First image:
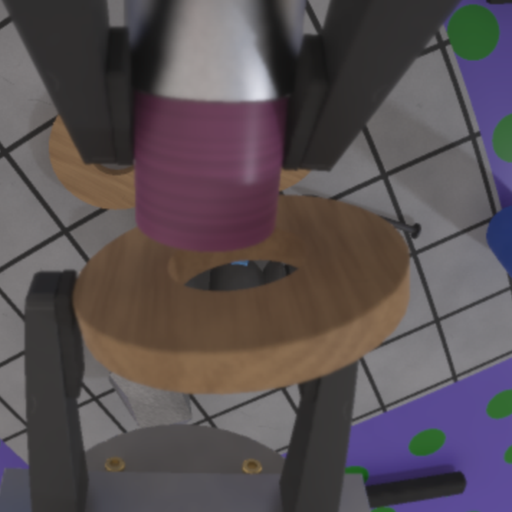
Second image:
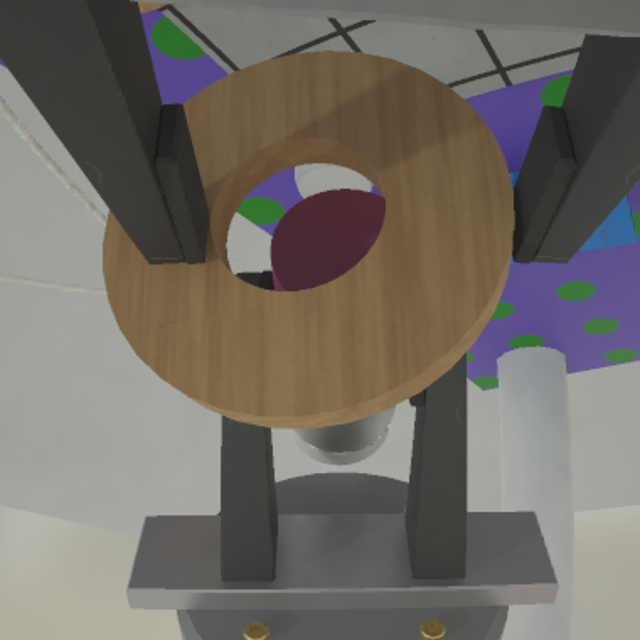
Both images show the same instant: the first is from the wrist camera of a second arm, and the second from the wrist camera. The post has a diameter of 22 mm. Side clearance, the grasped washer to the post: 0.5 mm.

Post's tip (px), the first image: [205, 218]
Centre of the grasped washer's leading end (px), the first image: [237, 255]
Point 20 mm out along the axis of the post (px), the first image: [200, 321]
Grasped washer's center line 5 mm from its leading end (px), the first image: [242, 283]
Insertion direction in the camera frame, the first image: [0.01, -0.75, -0.66]
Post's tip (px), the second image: [346, 249]
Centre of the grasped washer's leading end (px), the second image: [307, 233]
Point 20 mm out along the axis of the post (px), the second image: [350, 163]
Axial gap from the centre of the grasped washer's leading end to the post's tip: 6.1 mm
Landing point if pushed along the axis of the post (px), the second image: [308, 256]
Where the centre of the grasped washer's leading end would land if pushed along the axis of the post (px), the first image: [240, 222]

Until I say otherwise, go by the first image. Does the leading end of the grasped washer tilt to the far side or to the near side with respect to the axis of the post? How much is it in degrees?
4° to the far side

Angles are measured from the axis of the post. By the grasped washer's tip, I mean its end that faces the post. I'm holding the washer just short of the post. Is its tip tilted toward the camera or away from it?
Away from the camera.

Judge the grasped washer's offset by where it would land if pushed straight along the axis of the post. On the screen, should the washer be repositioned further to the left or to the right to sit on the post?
It should be repositioned further to the left.

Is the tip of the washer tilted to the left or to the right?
The tip is tilted to the left.

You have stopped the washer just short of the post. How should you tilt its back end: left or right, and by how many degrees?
Left, 12°

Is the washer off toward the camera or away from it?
toward

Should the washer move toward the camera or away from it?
away

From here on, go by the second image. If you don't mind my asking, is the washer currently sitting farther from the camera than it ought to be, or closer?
closer

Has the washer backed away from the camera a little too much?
No

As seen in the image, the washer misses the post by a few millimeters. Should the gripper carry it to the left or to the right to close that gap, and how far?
To the right, 5.4 mm

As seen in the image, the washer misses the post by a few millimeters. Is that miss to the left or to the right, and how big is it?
To the left, 5.4 mm
